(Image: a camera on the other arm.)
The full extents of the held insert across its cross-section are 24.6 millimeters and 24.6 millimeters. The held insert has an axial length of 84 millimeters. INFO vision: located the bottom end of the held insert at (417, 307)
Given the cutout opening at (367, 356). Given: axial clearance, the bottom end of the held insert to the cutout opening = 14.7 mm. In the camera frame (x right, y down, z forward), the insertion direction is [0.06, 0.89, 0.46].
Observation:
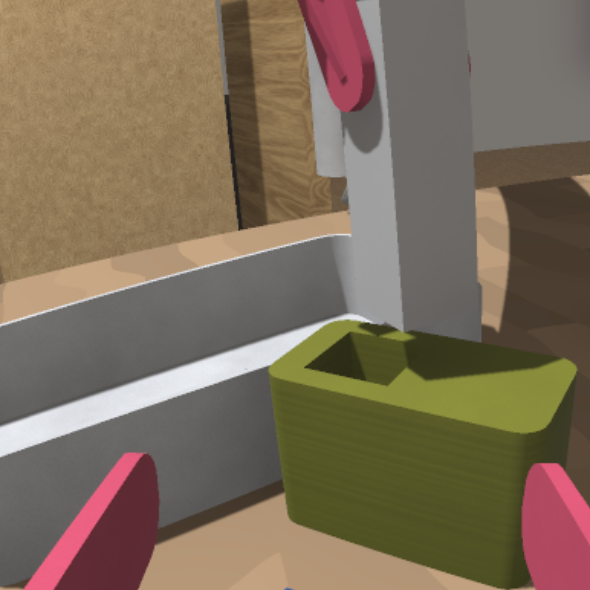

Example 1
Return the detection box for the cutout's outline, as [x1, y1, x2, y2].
[303, 331, 428, 386]
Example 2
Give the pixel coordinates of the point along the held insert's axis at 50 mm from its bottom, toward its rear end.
(406, 130)
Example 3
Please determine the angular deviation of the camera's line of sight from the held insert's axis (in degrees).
68.5°
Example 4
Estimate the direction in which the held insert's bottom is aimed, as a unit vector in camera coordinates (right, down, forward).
[0.09, 0.90, 0.44]
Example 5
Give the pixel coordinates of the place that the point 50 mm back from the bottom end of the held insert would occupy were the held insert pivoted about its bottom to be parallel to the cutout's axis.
(412, 131)
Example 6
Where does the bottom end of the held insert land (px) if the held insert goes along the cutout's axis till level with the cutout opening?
(418, 354)
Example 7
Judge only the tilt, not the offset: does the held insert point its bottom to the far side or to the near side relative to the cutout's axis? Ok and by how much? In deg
near side, 1.2°
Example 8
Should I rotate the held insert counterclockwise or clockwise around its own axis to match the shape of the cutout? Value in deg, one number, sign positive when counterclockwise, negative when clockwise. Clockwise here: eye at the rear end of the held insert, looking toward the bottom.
+32.0
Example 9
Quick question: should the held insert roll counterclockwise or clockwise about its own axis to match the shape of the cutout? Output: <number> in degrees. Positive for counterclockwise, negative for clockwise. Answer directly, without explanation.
+32.0
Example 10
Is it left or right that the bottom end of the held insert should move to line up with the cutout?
left
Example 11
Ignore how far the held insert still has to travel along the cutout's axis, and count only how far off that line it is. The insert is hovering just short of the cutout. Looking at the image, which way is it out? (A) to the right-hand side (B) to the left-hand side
A
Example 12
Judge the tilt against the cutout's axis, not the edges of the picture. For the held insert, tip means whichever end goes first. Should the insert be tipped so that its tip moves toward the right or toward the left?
Its tip should move toward the left.
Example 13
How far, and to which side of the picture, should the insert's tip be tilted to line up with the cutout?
1.7° to the left
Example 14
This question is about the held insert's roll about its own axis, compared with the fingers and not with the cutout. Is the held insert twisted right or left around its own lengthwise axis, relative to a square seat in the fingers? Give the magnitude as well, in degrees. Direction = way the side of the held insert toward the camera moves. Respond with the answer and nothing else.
right, 0.3°
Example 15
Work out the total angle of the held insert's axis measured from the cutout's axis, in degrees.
2.1°
